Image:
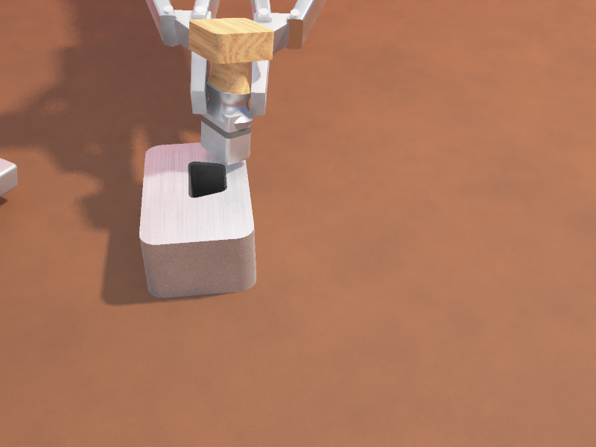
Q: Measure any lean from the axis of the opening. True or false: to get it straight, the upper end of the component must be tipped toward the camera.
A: True
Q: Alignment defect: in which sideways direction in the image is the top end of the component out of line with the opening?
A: Right
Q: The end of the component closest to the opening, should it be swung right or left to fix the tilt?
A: It should be swung right.
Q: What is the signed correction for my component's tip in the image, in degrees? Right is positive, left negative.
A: 5.8°
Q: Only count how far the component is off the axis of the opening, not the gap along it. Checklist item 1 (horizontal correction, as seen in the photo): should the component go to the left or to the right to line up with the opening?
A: Left
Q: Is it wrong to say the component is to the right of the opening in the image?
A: No
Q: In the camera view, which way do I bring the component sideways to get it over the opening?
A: To the left
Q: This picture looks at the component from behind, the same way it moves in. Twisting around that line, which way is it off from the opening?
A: Counterclockwise.
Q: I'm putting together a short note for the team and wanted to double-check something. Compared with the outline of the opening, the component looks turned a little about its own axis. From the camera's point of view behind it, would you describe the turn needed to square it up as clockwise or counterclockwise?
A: Clockwise
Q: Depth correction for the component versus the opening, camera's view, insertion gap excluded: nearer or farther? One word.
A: nearer
